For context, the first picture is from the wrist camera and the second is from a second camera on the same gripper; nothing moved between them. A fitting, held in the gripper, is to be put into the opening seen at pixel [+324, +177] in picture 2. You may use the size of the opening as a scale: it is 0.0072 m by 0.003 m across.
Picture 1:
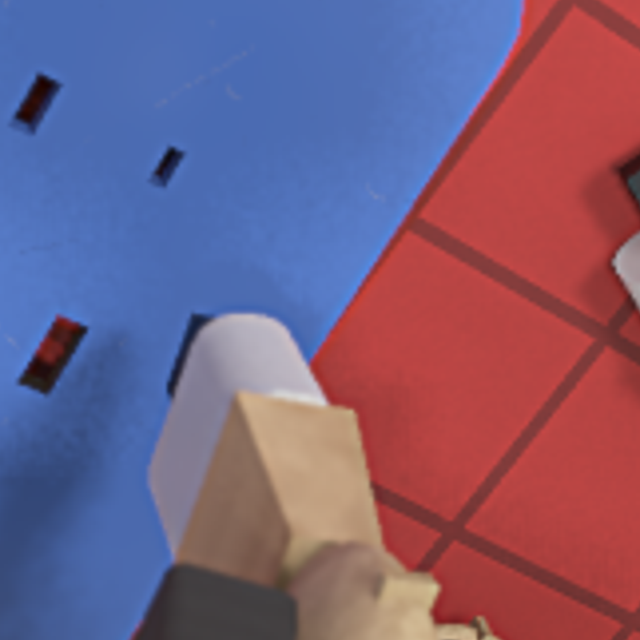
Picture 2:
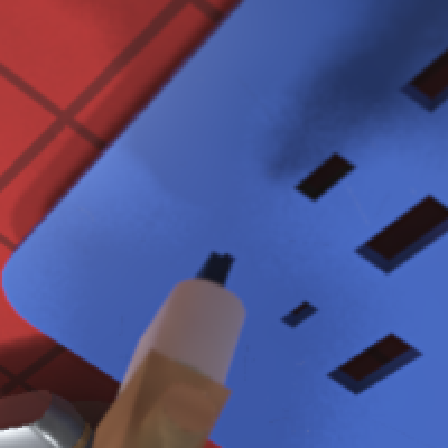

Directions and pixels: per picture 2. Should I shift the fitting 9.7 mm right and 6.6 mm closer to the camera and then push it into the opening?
Not yet. Tilt the fitting's tail end 3° right, pivoting on its tip. Roll it 12° clockwise, as seen from its tail end. Then make that move, and guide it straight in.
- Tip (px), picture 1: (193, 351)
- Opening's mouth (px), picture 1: (53, 355)
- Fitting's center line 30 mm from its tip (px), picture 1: (301, 600)
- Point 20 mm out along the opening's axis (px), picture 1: (75, 495)
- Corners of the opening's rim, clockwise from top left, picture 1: (57, 313), (90, 327), (48, 396), (16, 383)
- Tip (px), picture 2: (210, 273)
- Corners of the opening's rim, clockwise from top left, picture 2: (293, 188), (335, 151), (357, 167), (314, 202)
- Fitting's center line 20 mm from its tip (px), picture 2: (159, 413)
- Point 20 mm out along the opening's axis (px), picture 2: (301, 304)
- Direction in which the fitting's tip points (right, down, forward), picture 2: [0.35, -0.62, 0.70]
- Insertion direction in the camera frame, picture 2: [0.30, -0.63, 0.71]
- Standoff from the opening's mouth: 12.1 mm
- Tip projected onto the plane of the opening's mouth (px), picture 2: (230, 202)
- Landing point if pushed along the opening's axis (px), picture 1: (170, 278)
